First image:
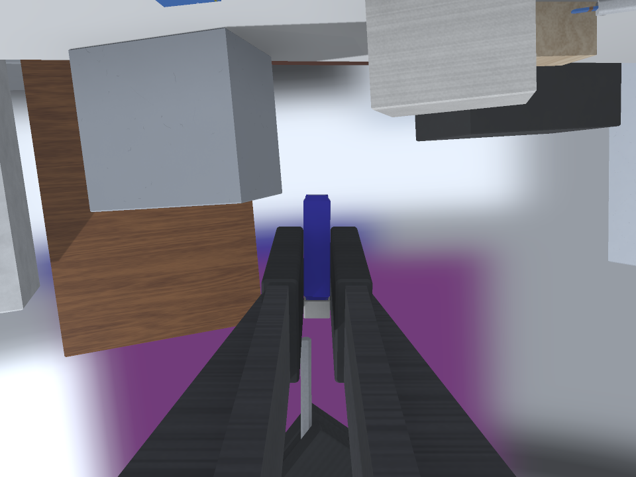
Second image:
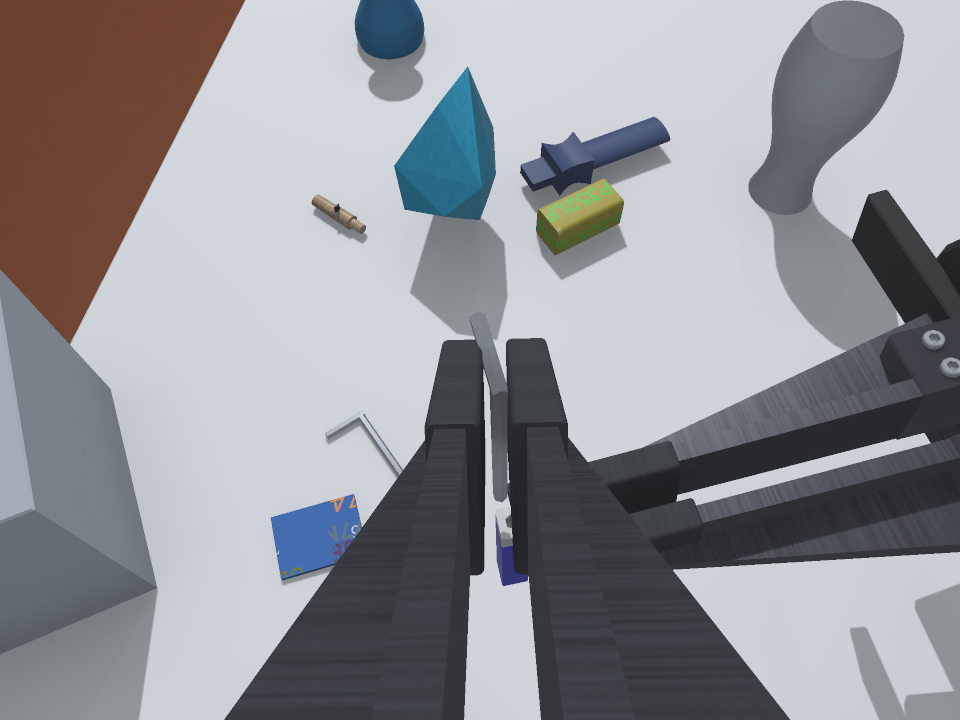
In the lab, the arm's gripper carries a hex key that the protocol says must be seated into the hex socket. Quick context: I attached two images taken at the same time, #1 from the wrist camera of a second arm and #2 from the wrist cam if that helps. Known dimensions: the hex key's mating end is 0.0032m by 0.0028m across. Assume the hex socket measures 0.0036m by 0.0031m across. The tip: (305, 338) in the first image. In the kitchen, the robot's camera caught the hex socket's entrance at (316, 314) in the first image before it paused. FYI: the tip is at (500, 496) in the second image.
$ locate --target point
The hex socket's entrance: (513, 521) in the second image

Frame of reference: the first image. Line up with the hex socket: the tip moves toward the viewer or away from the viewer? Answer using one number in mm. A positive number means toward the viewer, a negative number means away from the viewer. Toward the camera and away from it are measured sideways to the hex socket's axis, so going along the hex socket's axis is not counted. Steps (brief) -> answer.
The first image: tip at (305, 338), hex socket at (316, 314)
The second image: tip at (500, 496), hex socket at (513, 521)
Let g be the gap along the axis, d the offset away from the first image's camera, and s the offset to the right in the first image
s ≈ -3.2 mm
In the first image it looks 6.9 mm out along the axis: 0.96 g - 0.29 d = 6.9
In the second image it looks -2.9 mm across the axis (right is positive): -0.97 d + 0.23 s = -2.9
Solving: g = 7.9 mm, d = 2.2 mm
=> 2.2
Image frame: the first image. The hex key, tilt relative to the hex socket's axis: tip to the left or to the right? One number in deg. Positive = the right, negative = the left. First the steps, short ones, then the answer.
Tip at (305, 338)
20 mm back along its center line: (306, 402)
If it were straight, that would be at (306, 402)
The difference has a component of 0.0 px to the right
At about 3.34 px/mm, that's 0.0 / 3.34 = 0.0 mm
Its tail end leans asin(0.0 / 20) = 0° that way
=> 0
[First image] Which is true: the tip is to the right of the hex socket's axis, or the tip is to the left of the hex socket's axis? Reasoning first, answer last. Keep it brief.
Tip at (305, 338), hex socket at (316, 314)
Gap along the axis ≈ 7.9 mm
Pushed straight in, it lands at (305, 312)
Its miss has a component of 11.1 px to the left
Scale that way ≈ 3.45 px/mm
Offset = 11.1 / 3.45 = 3.2 mm
=> Left
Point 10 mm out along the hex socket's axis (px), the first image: (316, 348)
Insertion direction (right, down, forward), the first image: [0.00, -0.99, -0.14]
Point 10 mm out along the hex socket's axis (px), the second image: (513, 503)
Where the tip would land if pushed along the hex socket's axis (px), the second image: (500, 510)
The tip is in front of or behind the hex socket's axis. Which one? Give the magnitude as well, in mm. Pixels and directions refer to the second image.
Behind, 2.7 mm
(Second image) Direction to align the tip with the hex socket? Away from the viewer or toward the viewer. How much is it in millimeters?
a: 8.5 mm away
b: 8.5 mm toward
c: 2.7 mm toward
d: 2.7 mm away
c
